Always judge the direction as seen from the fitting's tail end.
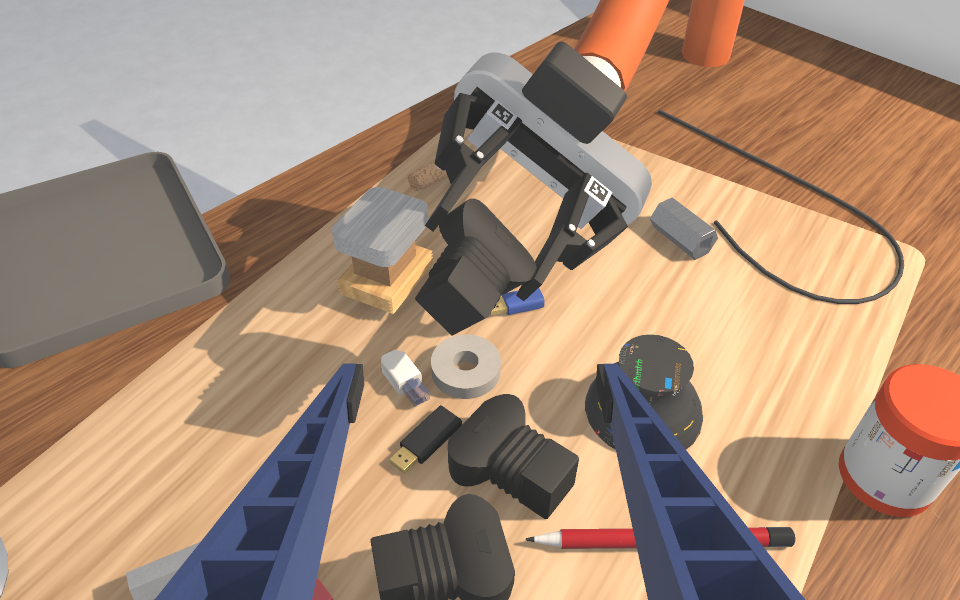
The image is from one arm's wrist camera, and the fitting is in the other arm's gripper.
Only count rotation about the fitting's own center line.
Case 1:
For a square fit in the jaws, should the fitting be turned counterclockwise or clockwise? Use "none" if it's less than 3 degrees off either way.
clockwise
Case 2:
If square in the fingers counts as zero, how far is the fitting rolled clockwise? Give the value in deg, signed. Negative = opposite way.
-12
